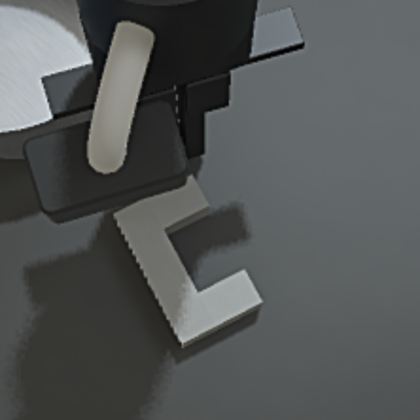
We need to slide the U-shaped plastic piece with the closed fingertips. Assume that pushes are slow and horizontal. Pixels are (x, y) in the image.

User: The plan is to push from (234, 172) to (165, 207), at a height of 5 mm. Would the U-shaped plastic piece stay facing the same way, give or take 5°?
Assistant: No.
